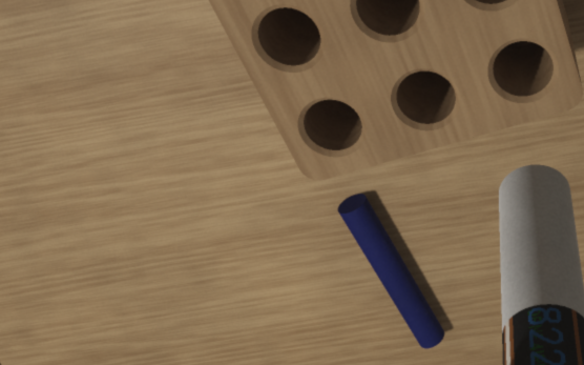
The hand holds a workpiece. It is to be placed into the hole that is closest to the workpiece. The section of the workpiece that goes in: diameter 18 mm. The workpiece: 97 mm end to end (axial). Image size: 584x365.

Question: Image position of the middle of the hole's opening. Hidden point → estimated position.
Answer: (523, 71)
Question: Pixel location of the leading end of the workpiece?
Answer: (534, 191)
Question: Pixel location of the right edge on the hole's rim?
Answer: (553, 68)
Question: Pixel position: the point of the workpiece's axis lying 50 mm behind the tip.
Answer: (546, 342)
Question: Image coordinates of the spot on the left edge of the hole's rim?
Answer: (493, 74)
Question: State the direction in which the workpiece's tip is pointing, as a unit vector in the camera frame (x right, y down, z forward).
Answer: [-0.01, -0.61, 0.79]
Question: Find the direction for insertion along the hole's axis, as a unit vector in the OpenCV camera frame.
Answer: [0.00, -0.55, 0.83]
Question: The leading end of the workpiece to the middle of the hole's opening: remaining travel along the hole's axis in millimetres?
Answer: 77.4 mm
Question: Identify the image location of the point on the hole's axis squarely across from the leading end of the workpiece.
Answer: (533, 204)
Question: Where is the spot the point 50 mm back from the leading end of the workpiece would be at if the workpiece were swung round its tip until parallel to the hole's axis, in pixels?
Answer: (545, 329)
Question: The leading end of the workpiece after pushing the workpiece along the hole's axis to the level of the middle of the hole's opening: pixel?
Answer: (523, 60)
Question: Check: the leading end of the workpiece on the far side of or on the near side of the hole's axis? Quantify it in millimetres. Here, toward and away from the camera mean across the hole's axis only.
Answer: near side, 4.0 mm
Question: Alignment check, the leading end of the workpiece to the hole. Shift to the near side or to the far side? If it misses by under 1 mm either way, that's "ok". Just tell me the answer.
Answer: far side
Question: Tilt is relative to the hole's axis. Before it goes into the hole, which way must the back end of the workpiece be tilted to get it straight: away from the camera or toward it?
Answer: The back end must be tilted 4° toward the camera.
